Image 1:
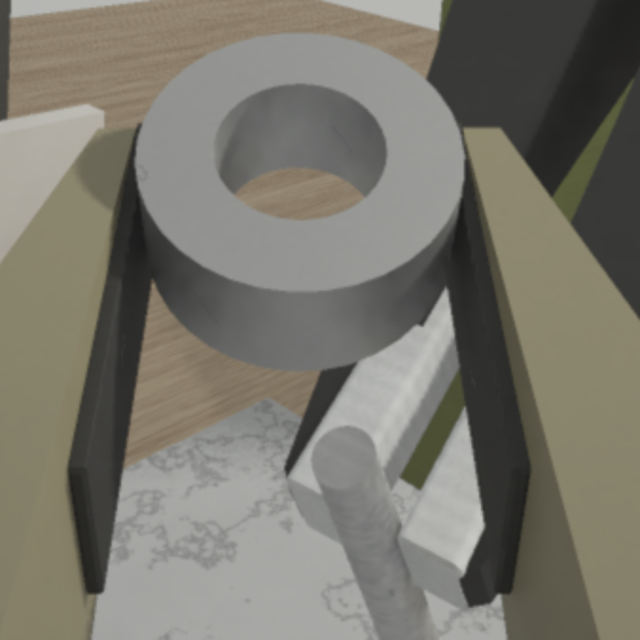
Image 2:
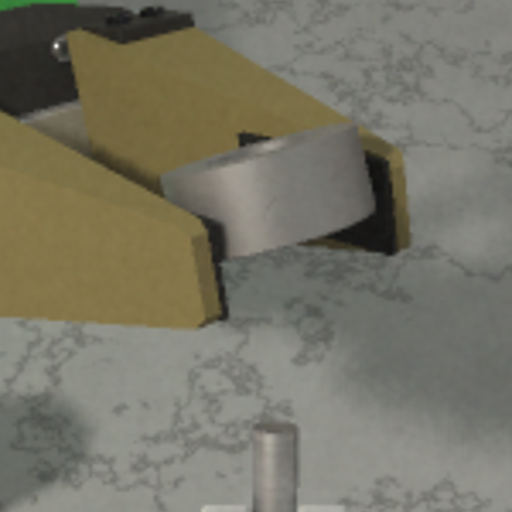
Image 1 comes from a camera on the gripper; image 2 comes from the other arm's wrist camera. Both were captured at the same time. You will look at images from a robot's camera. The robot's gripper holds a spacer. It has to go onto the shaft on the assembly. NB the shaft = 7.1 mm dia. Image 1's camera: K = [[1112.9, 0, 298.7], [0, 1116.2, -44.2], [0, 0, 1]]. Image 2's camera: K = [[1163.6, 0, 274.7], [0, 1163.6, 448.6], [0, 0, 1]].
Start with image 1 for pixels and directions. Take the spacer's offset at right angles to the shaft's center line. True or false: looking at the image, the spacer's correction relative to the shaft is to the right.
False
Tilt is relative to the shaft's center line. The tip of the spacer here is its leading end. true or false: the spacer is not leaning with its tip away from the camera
false
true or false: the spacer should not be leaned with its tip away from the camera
true
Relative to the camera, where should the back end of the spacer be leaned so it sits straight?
Away from the camera
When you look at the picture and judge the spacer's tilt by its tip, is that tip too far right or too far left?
The tip is too far left.
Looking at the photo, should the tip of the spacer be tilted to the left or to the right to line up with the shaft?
To the right.
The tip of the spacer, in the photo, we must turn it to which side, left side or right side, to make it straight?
right
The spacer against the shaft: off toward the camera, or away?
away
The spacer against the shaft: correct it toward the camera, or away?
toward the camera
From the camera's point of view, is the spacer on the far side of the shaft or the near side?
The far side
